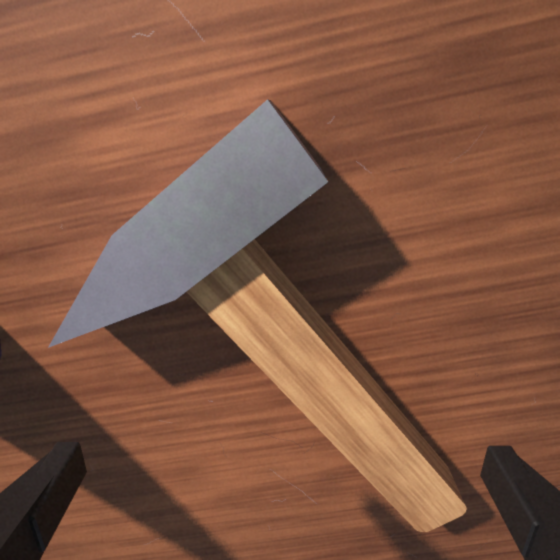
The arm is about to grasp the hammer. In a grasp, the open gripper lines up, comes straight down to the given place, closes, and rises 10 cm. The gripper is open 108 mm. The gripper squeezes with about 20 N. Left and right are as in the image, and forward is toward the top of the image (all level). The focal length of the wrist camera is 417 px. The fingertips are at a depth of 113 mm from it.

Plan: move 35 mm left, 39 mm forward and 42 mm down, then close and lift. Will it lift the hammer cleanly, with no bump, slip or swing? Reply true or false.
false

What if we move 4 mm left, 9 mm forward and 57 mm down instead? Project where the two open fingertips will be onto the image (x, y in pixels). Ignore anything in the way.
(134, 323) and (412, 325)

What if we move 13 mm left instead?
(38, 456) and (436, 459)

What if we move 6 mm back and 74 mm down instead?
(161, 334) and (406, 336)
